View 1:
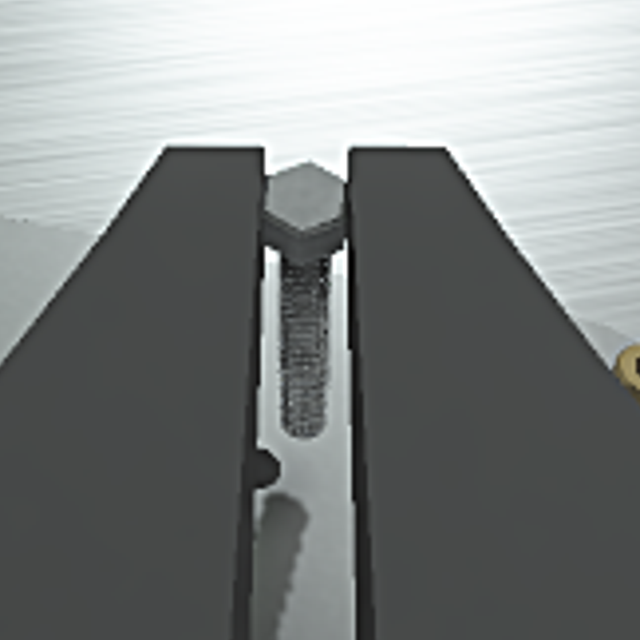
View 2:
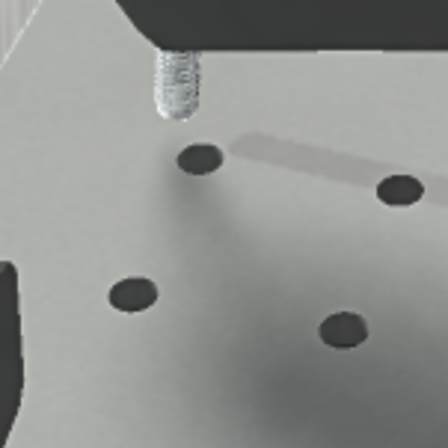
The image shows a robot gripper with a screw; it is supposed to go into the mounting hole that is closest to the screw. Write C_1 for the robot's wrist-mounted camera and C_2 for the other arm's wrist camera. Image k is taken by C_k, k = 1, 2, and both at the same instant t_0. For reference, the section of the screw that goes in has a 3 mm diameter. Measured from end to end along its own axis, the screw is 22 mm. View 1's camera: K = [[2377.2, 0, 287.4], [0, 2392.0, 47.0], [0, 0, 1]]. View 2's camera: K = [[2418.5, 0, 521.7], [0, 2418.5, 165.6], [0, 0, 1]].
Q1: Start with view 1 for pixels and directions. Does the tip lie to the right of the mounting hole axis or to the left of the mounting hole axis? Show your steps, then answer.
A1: Tip at [304, 420], mounting hole at [254, 467]
Gap along the axis ≈ 2.3 mm
Pushed straight in, it lands at [298, 444]
Its miss has a component of 38.0 px to the right
Scale that way ≈ 16.34 px/mm
Offset = 38.0 / 16.34 = 2.3 mm
So: Right

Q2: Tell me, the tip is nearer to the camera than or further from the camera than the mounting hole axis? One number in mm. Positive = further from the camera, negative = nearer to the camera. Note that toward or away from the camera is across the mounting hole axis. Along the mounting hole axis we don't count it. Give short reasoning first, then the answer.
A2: View 1: tip at [304, 420], mounting hole at [254, 467]
View 2: tip at [177, 105], mounting hole at [200, 158]
Let g be the gap along the axis, d the offset away from view 1's camera, and s the offset to the right in view 1
s ≈ 2.3 mm
In view 1 it looks 3.4 mm out along the axis: 0.64 g + 0.77 d - 0.01 s = 3.4
In view 2 it looks -1.1 mm across the axis (right is positive): -0.89 d + 0.46 s = -1.1
Solving: g = 2.4 mm, d = 2.4 mm
So: 2.4

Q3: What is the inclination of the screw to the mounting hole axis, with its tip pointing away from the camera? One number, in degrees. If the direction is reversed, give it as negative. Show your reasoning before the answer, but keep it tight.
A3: If it were straight, the screw would be seen about 41° from end-on
It's seen about 32° from end-on
Its back end leans 41 - 32 = 9° nearer to the camera, so its tip points further from the camera
So: 9

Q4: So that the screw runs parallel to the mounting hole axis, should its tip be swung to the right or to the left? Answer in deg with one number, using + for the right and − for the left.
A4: -7
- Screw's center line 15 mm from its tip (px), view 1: [304, 275]
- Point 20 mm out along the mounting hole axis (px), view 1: [302, 236]
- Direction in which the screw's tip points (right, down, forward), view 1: [0.00, 0.66, 0.75]
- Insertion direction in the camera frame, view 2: [0.00, 0.74, 0.67]
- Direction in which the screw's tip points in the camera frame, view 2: [-0.12, 0.62, 0.78]
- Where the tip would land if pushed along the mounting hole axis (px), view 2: [180, 130]
